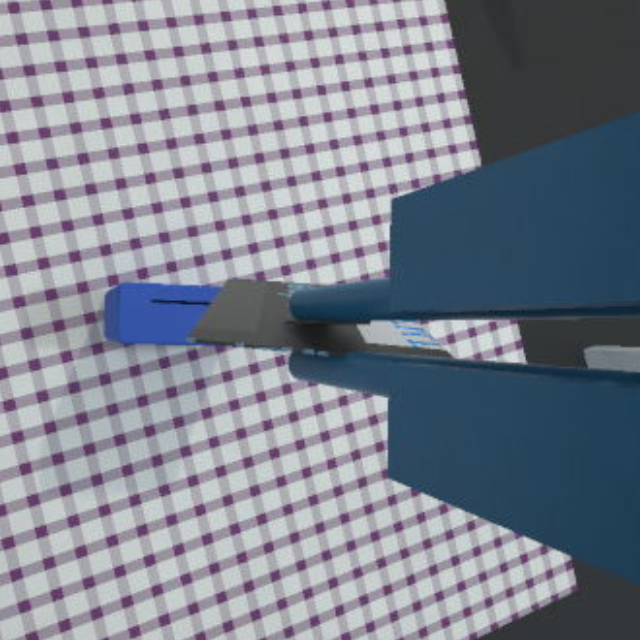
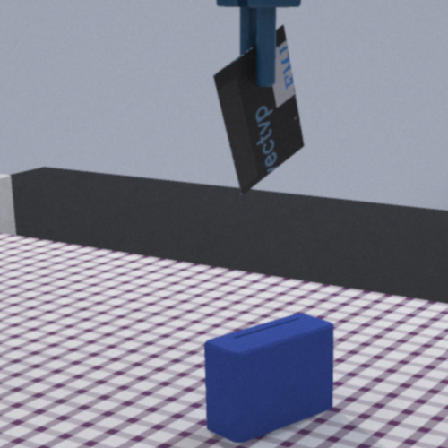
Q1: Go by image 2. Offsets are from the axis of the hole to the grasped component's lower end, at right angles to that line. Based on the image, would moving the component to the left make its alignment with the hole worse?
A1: No

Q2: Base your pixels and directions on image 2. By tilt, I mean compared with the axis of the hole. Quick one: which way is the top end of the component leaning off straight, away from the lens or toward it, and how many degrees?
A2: Toward the lens, 30°

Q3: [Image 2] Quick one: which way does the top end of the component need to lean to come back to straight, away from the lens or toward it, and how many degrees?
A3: Away from the lens, 30°

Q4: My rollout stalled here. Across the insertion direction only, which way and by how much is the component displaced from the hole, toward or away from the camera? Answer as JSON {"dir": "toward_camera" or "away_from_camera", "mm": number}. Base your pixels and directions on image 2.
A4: {"dir": "away_from_camera", "mm": 8}

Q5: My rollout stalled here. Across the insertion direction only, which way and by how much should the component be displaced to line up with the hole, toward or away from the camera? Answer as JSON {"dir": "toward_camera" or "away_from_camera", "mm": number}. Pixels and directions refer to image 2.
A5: {"dir": "toward_camera", "mm": 8}

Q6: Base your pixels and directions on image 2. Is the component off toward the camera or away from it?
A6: away

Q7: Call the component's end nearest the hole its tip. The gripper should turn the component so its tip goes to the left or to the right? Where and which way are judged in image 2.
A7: So the tip goes to the left.

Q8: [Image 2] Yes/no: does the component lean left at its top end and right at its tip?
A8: yes
